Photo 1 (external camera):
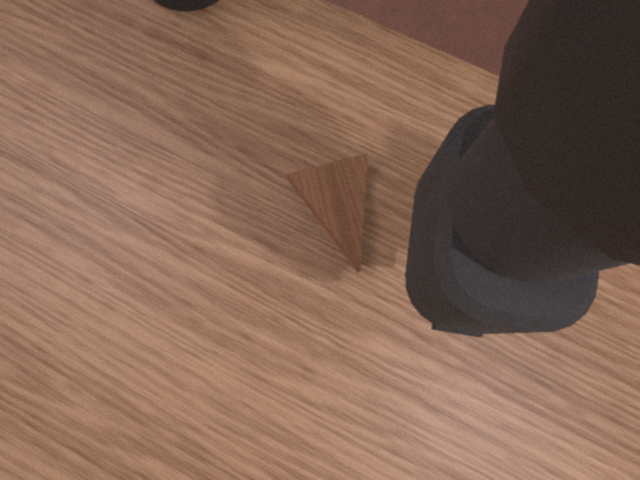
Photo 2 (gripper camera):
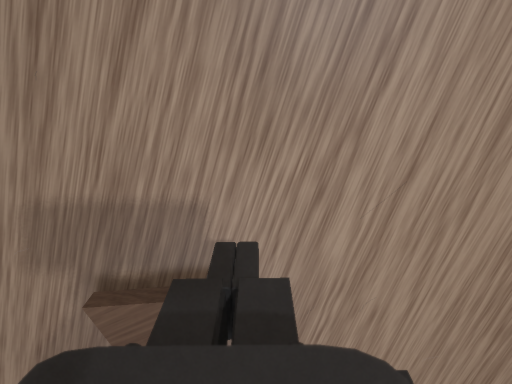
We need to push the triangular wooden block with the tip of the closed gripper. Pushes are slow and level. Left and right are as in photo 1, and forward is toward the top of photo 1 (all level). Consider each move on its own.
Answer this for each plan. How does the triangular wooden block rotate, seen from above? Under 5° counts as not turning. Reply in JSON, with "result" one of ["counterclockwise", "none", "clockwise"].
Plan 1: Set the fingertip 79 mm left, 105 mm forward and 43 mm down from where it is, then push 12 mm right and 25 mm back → {"result": "none"}
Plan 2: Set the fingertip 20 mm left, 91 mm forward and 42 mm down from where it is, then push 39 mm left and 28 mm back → {"result": "counterclockwise"}
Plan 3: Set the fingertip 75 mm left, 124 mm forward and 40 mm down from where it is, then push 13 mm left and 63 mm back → {"result": "counterclockwise"}
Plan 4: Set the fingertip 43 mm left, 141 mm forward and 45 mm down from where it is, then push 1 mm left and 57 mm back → {"result": "clockwise"}
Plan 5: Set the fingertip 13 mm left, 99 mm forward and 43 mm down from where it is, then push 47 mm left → {"result": "counterclockwise"}
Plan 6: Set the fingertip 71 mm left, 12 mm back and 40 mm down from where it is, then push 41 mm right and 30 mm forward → {"result": "counterclockwise"}
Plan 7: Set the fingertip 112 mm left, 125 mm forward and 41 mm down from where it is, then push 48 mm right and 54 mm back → {"result": "none"}
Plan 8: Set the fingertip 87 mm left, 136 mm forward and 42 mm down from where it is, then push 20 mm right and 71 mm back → {"result": "counterclockwise"}
